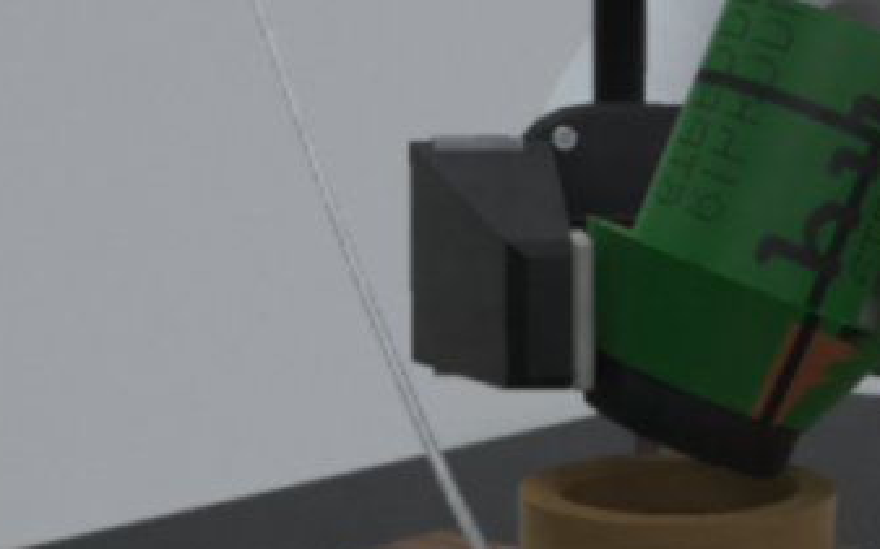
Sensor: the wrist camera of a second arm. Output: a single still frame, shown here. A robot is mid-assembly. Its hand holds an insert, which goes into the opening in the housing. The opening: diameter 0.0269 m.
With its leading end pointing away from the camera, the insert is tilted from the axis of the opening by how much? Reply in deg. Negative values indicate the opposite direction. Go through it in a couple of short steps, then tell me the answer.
If it were straight, the insert would be seen about 79° from end-on
It's seen about 82° from end-on
Its tail end leans 82 - 79 = 3° farther from the camera, so its leading end points closer to the camera
Answer: -3
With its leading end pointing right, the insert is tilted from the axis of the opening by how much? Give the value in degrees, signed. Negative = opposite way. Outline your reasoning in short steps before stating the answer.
Leading end at x=680, y=435
50 mm back along its center line: x=836, y=48
If it were straight, that would be at x=680, y=16
The difference has a component of 156.8 px right
At about 8.41 px/mm, that's 156.8 / 8.41 = 18.6 mm
Its tail end leans asin(18.6 / 50) = 22° that way, so its leading end points left
Answer: -22
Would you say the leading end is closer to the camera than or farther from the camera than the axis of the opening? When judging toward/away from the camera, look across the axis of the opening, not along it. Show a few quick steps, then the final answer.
Leading end at x=680, y=435, opening at x=677, y=484
Gap along the axis ≈ 4.8 mm
Pushed straight in, it lands at x=680, y=475
Its miss has a component of 8.9 px farther from the camera
Scale that way ≈ 1.88 px/mm
Offset = 8.9 / 1.88 = 4.7 mm
Answer: farther
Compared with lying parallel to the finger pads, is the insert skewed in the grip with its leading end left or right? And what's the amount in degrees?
22° left
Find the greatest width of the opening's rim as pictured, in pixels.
230
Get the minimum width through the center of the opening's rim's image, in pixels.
52
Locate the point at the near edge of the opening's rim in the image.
x=677, y=513
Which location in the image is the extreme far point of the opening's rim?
x=677, y=460
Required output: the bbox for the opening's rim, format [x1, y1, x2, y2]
[561, 460, 792, 512]
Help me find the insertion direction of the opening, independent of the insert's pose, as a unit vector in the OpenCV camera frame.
[0.00, 1.00, 0.05]
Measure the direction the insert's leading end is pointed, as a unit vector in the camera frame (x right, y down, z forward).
[-0.37, 0.93, 0.01]
